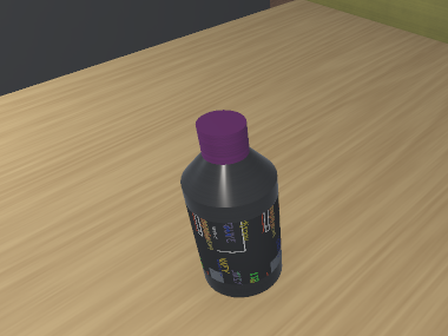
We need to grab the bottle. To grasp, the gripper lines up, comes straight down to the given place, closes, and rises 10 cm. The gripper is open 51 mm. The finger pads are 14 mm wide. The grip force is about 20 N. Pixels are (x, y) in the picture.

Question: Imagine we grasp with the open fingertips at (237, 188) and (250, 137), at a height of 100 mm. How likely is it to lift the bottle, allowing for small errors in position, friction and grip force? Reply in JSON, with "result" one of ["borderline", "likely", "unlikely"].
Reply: {"result": "borderline"}
